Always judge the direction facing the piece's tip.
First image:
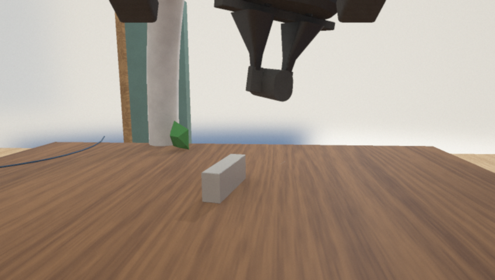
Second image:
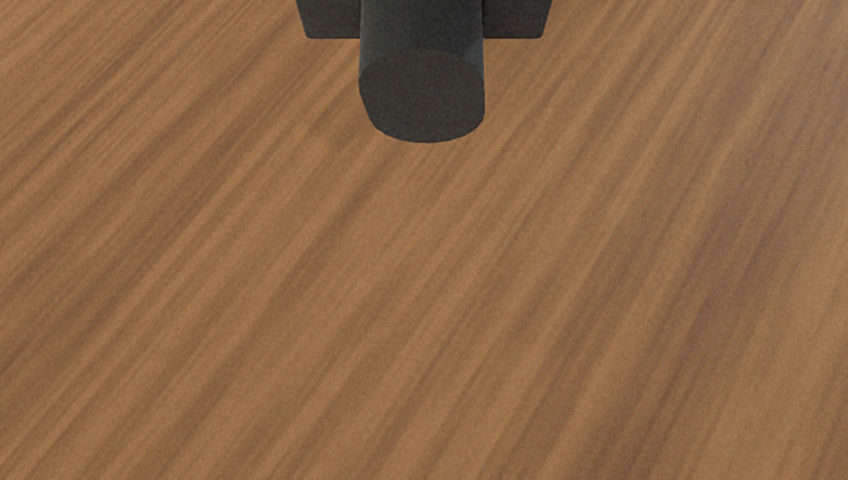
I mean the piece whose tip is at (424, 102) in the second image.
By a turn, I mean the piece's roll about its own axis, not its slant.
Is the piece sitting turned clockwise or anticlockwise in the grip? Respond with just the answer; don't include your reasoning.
anticlockwise
